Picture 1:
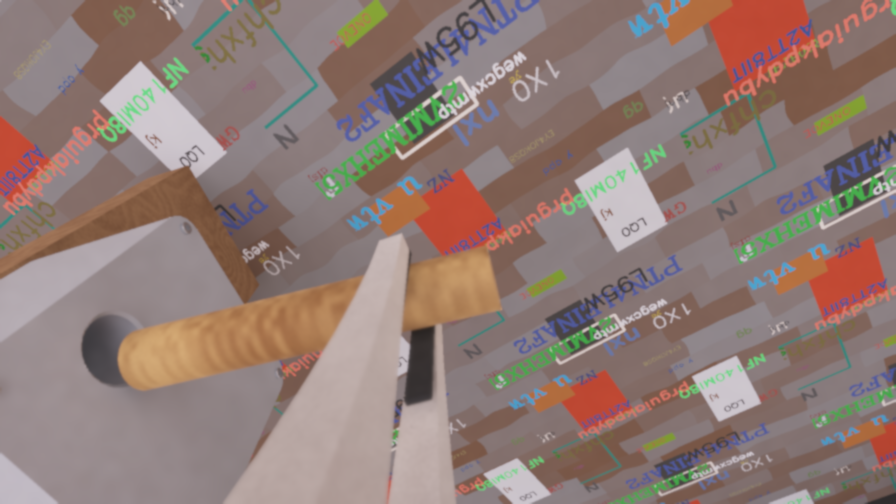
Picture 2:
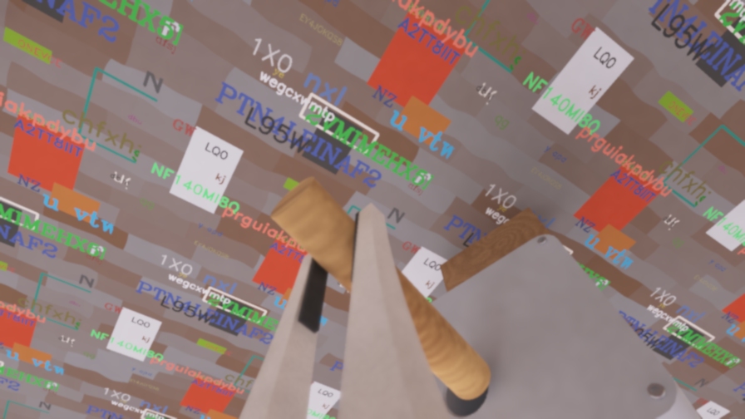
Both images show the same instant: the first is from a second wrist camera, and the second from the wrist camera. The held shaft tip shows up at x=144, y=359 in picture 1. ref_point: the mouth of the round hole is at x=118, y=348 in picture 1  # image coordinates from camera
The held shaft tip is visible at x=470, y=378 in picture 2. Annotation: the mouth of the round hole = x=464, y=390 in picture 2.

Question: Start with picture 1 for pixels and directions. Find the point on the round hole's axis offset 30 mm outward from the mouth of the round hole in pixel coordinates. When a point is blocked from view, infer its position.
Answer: x=223, y=319
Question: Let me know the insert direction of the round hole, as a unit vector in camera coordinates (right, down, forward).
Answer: [-0.96, 0.27, 0.12]
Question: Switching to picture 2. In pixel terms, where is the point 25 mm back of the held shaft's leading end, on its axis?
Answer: x=432, y=339
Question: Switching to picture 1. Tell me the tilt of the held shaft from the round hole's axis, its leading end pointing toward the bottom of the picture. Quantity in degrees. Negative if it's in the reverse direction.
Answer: -2
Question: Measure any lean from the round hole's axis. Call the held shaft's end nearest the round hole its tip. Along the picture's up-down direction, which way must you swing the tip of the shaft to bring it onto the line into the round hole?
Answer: Downward
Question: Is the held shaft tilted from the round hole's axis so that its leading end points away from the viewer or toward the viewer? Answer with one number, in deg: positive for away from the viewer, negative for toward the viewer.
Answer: -1
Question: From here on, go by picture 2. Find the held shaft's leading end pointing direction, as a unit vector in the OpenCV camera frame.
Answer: [0.62, 0.69, 0.37]
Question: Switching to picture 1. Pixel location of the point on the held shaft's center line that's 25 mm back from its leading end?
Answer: x=232, y=338
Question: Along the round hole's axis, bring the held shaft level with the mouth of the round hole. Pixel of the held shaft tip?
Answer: x=131, y=362
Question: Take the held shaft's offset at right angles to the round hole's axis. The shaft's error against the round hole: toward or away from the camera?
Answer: Away
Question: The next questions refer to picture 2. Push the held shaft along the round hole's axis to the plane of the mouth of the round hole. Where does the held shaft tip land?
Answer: x=476, y=383
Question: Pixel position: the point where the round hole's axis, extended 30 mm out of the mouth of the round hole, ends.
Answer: x=416, y=346
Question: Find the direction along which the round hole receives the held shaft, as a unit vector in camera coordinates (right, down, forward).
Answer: [0.65, 0.67, 0.36]
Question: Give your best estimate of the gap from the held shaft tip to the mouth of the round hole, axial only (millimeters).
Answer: 3.9 mm
